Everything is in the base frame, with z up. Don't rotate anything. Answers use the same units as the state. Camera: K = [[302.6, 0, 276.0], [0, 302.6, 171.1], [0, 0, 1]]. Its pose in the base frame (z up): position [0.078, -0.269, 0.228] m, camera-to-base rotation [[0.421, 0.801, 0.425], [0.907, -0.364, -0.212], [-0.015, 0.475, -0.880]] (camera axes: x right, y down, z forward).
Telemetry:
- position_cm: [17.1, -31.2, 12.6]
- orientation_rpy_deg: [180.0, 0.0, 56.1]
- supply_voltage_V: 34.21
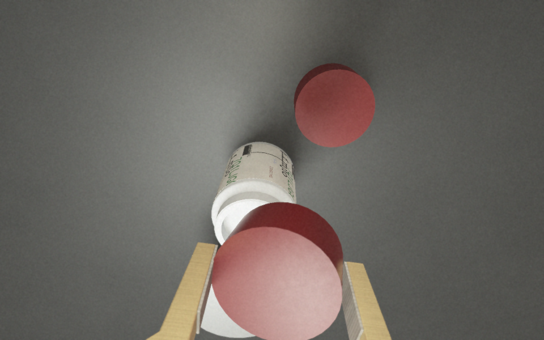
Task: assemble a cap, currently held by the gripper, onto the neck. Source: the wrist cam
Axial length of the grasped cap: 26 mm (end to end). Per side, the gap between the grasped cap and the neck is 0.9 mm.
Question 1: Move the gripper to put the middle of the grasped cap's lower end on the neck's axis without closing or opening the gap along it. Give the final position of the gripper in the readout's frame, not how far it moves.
[18.1, -33.9, 12.6]
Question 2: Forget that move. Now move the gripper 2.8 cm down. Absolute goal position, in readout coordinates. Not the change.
[17.1, -31.2, 9.8]
